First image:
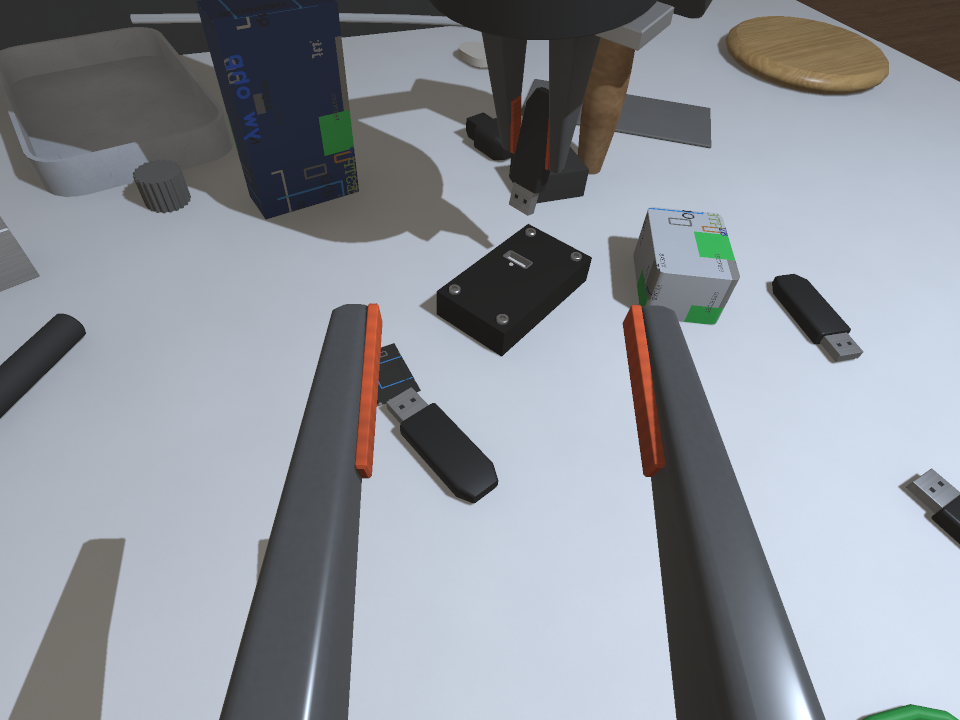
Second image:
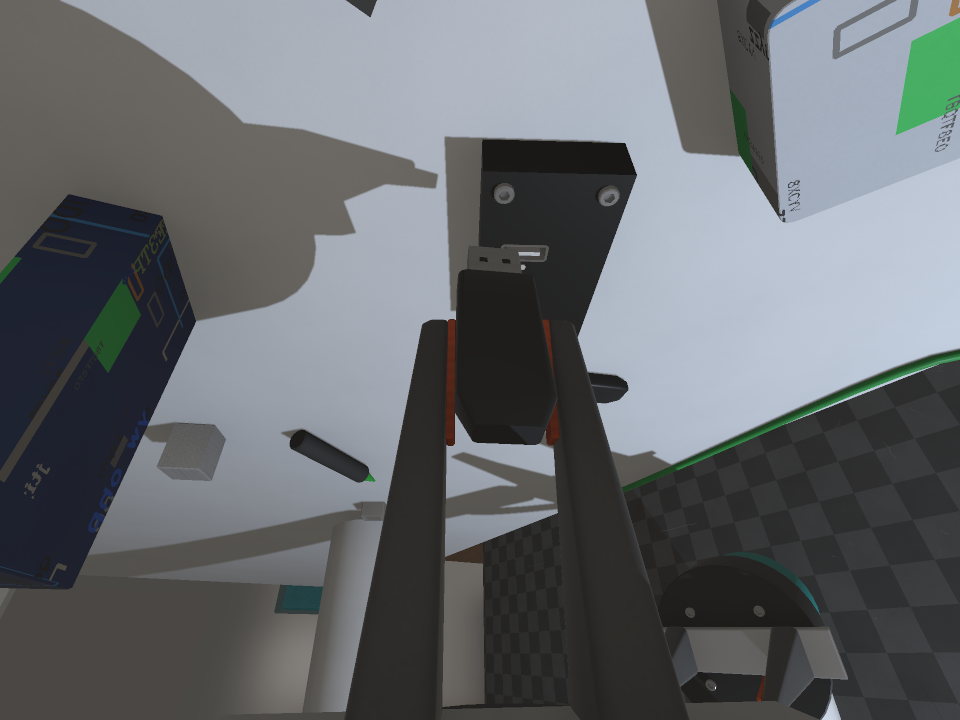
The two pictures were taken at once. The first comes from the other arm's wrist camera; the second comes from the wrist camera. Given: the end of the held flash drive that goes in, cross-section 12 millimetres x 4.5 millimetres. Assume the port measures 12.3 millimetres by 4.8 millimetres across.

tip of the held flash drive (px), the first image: (521, 209)
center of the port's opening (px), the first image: (517, 259)
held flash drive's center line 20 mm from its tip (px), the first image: (531, 167)
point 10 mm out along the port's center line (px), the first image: (520, 242)
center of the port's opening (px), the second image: (524, 253)
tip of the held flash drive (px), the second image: (492, 255)
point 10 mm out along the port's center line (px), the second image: (526, 278)
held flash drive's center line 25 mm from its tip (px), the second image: (498, 322)
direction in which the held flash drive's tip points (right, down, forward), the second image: [-0.03, -0.72, 0.70]
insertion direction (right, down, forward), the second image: [-0.01, -0.83, 0.56]
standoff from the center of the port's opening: 16 mm
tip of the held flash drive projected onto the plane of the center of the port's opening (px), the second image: (490, 214)
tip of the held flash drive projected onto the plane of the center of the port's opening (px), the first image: (517, 236)

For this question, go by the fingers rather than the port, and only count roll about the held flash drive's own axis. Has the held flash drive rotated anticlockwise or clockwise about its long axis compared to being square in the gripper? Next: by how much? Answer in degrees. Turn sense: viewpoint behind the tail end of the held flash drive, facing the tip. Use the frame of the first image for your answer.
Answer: 5° clockwise

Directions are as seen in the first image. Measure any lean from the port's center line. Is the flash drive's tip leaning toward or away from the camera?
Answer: It's leaning toward the camera.

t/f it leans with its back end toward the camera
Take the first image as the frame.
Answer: false

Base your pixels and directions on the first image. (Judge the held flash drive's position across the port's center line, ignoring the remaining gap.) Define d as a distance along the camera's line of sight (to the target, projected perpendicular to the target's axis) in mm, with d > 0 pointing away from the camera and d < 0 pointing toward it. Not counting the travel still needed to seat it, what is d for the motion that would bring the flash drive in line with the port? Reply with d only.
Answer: -17

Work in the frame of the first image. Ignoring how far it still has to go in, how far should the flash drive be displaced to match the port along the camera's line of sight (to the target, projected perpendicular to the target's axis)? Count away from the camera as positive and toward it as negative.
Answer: -17 mm

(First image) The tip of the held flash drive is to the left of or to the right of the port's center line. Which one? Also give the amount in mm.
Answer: 2 mm left

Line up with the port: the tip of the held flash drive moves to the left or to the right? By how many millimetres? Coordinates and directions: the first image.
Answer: 2 mm right

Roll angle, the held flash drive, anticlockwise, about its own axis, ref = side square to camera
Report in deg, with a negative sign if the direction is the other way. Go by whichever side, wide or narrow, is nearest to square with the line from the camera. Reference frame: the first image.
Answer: -34

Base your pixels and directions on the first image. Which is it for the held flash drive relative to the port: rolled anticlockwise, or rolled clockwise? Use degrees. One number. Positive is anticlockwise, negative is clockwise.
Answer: -5

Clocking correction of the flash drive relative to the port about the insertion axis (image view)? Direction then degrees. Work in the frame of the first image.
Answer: CCW 5 deg
